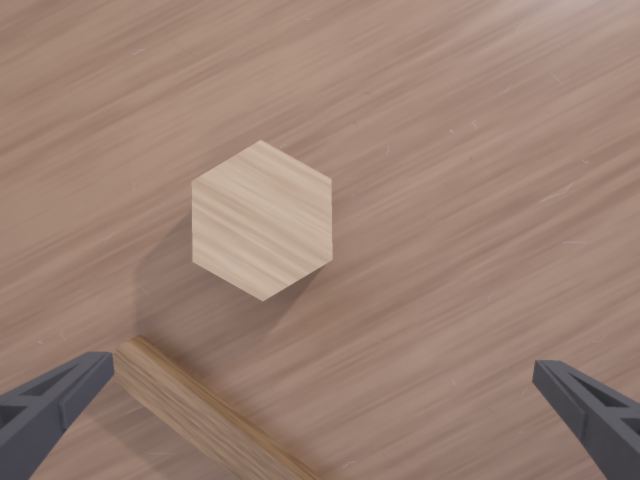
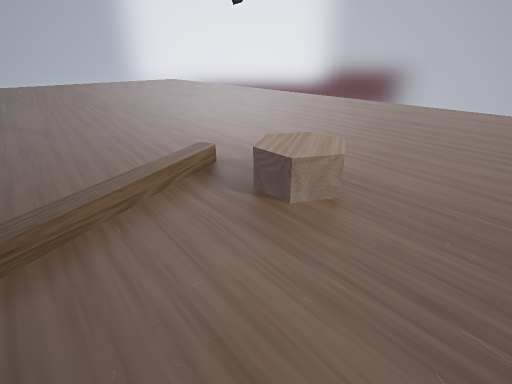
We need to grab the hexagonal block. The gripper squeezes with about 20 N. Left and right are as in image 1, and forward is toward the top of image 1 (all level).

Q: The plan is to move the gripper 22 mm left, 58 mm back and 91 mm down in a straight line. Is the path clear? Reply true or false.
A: true
